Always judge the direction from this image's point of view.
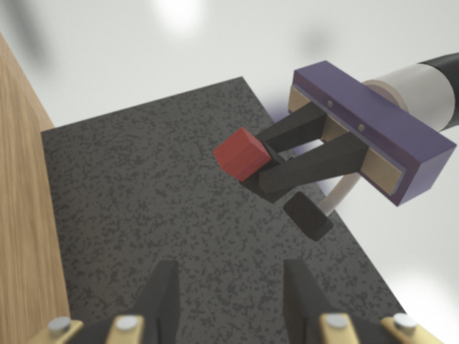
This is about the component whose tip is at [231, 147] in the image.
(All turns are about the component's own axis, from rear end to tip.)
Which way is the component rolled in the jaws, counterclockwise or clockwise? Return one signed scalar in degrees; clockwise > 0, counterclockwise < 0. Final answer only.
8.7
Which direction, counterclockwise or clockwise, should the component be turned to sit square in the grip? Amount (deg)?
Counterclockwise, 8.7 deg
